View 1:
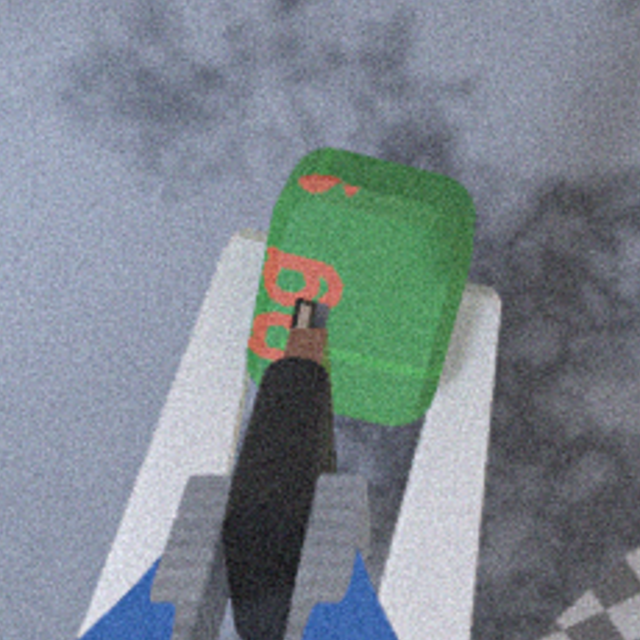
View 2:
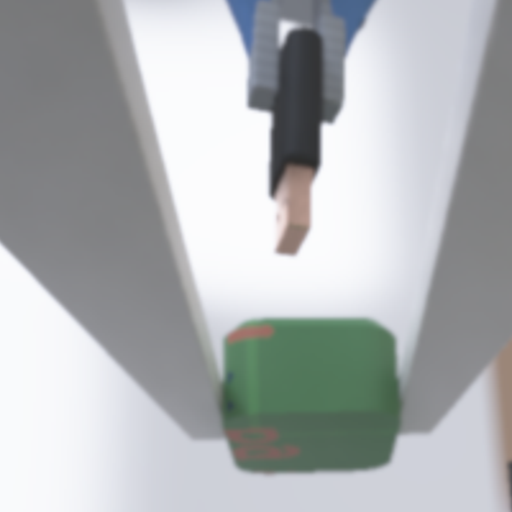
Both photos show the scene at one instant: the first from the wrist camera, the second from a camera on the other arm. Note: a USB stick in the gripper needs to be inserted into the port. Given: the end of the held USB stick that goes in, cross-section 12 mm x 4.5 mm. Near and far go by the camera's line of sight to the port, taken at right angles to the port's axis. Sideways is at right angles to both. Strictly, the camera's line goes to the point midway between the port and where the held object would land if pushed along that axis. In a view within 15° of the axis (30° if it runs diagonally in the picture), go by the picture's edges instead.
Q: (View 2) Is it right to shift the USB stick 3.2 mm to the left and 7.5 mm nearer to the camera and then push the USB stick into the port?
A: No. Tilt the USB stick's back end 3° to the left and 2° further from the camera, pivoting on its tip. Roll it 14° clockwise, as seen from its back end. Then make that move, and guide it straight in.
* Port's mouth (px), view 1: (305, 340)
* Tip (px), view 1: (312, 372)
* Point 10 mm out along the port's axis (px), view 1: (293, 373)
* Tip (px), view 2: (291, 242)
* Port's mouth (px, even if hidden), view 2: (274, 341)
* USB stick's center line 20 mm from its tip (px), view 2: (294, 144)
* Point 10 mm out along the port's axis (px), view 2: (273, 286)
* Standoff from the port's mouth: 22.5 mm
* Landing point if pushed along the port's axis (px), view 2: (294, 358)
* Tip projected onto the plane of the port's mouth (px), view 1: (337, 296)
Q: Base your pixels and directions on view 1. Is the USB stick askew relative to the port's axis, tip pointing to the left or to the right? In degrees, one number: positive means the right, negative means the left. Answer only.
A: -3
